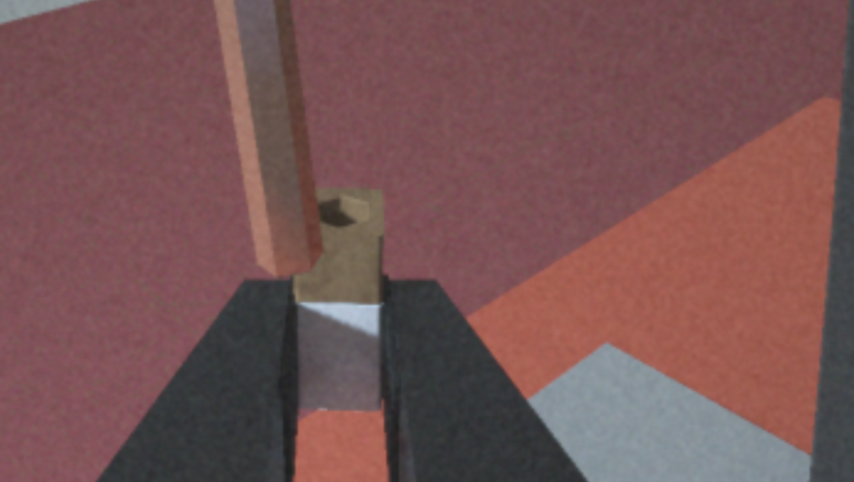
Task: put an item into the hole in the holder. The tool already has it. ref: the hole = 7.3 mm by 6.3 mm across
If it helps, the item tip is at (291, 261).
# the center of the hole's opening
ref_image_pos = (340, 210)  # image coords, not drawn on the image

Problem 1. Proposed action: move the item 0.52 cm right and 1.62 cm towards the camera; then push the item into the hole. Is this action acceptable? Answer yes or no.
No. That move goes the wrong way. Swing the item's rear end 6° right, pivoting on its tip. Roll it 18° counterclockwise, as seen from its rear end. Shift the item 0.52 cm right and 1.62 cm away from the camera. Then push it straight in.
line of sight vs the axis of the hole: 61°
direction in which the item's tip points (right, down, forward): [0.11, 0.93, 0.34]
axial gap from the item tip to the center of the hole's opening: 0.37 cm
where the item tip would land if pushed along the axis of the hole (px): (292, 293)
